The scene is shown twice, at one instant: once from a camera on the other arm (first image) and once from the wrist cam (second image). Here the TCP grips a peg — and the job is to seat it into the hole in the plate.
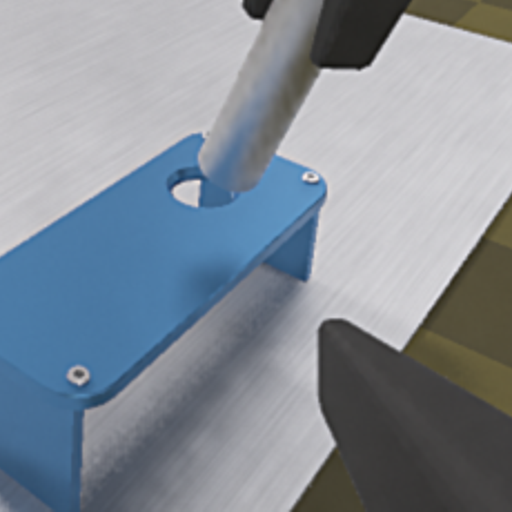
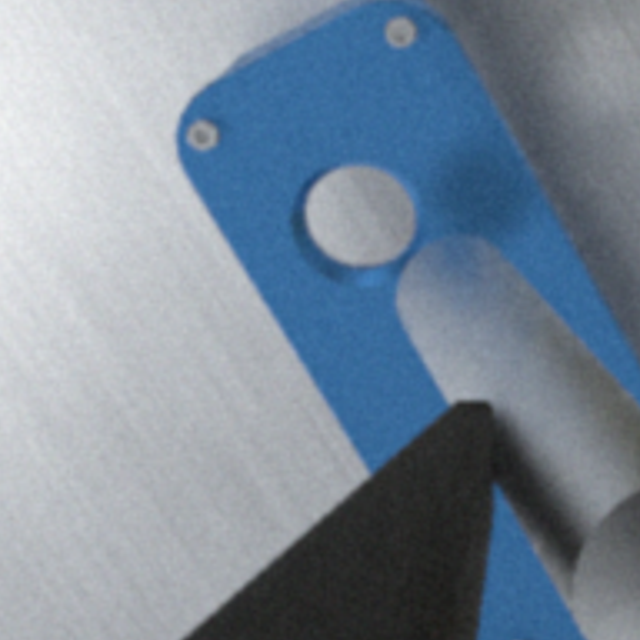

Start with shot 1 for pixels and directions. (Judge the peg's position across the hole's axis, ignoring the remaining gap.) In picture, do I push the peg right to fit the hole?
No
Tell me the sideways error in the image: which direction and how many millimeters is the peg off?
Right, 5.5 mm
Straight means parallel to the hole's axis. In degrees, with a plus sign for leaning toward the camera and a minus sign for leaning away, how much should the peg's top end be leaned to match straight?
-15°
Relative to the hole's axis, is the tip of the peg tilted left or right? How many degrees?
15 degrees left
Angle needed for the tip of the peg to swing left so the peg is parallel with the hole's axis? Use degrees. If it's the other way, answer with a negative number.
-15
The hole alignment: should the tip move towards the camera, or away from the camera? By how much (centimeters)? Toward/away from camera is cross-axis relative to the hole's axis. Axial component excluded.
1.37 cm away
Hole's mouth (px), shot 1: (203, 186)
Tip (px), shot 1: (229, 166)
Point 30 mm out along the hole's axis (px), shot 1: (213, 73)
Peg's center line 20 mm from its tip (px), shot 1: (262, 104)
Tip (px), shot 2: (455, 292)
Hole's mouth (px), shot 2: (357, 223)
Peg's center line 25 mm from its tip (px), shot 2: (517, 376)
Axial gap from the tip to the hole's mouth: 1.46 cm
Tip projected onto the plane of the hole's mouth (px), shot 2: (467, 242)
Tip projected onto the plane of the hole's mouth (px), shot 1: (223, 222)
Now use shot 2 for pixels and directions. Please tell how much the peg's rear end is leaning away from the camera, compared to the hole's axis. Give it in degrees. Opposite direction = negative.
-12
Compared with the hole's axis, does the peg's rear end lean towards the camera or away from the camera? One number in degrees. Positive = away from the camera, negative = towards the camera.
-12
